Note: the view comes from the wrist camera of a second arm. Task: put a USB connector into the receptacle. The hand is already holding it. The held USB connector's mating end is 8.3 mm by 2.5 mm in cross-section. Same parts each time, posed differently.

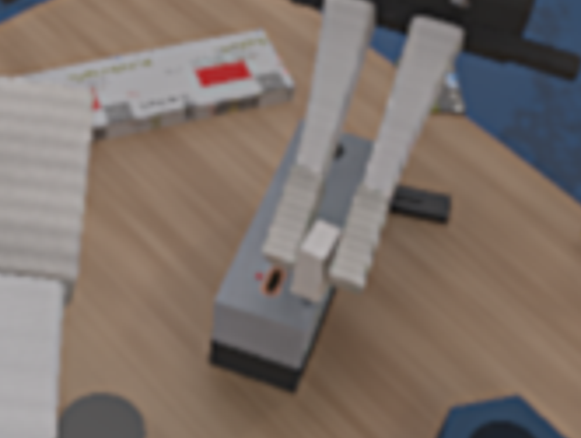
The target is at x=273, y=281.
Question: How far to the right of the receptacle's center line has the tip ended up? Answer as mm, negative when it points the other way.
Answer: 11

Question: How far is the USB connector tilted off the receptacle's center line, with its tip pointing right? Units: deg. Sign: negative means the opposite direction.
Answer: 0.9

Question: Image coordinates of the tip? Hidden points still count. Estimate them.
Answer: x=311, y=295

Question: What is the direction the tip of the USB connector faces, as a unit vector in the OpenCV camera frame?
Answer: [0.03, 0.63, 0.78]

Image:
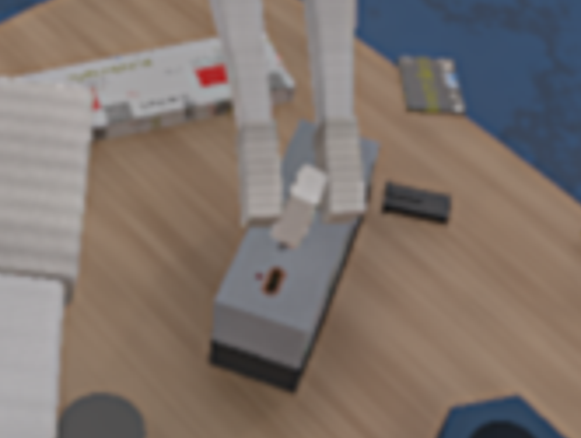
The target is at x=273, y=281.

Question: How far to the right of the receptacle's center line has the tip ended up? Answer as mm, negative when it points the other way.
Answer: 1

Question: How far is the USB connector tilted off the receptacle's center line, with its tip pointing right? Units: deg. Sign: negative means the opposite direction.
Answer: -10.3

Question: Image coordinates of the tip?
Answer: x=284, y=240

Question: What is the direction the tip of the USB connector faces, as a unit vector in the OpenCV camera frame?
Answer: [-0.15, 0.56, 0.81]

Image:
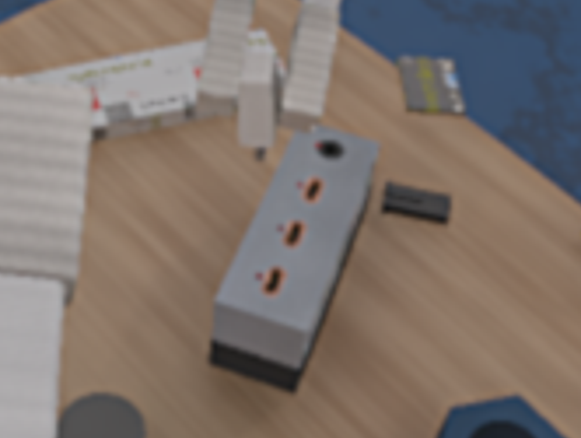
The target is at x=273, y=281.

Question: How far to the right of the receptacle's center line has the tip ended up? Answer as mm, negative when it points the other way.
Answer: -8

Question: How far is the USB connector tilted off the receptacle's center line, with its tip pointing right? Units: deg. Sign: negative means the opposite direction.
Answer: 5.7

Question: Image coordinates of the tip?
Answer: x=260, y=150

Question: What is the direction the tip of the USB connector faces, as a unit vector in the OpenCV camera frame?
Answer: [0.10, 0.68, 0.73]

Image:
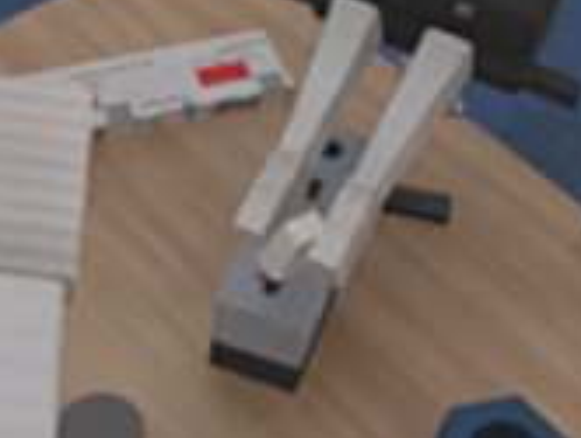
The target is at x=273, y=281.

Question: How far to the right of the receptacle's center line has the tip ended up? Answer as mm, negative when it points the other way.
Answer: -1

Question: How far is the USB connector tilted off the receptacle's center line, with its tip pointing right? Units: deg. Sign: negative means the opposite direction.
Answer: -16.5

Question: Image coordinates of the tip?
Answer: x=273, y=273

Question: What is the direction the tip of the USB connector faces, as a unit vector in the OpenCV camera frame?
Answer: [-0.25, 0.50, 0.83]

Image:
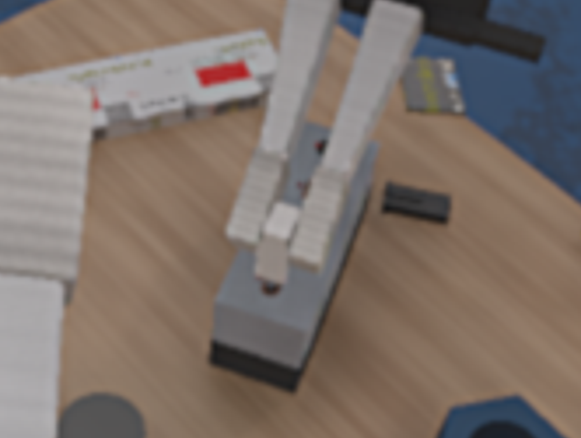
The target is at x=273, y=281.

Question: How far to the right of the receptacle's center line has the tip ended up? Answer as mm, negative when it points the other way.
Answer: 0

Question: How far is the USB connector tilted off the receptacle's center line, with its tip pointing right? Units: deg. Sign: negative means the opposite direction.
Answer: 0.0

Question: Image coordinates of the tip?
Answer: x=274, y=278

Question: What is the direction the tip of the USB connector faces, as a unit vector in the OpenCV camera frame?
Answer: [0.01, 0.63, 0.78]

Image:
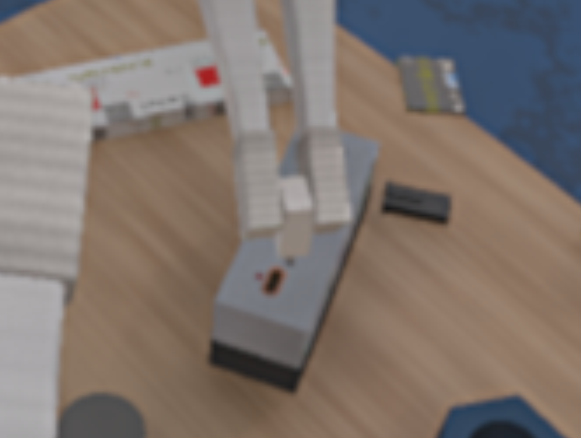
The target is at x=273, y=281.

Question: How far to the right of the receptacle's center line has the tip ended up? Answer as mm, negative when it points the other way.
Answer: 3

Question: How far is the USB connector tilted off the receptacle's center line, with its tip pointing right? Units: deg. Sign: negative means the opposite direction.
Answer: 0.7

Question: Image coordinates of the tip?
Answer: x=287, y=254

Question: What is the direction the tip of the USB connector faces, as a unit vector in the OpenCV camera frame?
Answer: [0.03, 0.63, 0.77]
